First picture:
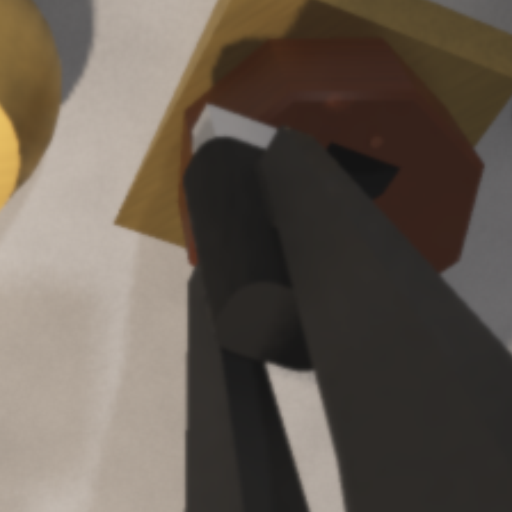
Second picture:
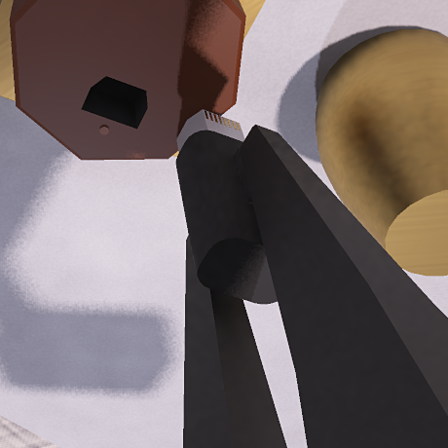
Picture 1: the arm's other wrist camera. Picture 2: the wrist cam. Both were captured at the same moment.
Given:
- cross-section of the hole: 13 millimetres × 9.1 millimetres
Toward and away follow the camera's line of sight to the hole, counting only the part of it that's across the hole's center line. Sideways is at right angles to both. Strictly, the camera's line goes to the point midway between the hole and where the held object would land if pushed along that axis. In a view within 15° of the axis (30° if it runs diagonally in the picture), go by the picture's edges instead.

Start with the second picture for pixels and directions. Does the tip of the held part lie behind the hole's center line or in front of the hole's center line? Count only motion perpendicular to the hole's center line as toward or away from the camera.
behind
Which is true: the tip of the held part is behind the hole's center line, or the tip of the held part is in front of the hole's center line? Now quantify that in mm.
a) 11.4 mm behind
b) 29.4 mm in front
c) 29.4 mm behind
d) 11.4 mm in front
a
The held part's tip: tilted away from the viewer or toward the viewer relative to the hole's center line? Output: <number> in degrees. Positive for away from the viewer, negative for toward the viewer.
1
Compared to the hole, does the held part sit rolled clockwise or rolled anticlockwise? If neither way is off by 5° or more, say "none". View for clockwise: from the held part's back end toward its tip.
none
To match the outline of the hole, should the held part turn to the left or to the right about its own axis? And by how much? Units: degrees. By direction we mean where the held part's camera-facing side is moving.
0°
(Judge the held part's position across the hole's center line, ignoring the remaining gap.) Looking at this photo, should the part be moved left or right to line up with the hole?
It should be moved left.
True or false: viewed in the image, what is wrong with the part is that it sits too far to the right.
True
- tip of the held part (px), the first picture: (230,138)
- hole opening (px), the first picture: (351,177)
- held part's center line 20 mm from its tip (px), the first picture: (250,208)
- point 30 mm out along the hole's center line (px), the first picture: (402,289)
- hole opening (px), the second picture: (117,101)
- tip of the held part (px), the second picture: (211,132)
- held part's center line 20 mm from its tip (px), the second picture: (225,183)
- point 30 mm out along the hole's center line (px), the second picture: (123,181)
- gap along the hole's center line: 0.2 mm
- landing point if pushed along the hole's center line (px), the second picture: (211,131)
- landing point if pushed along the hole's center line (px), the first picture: (230,137)
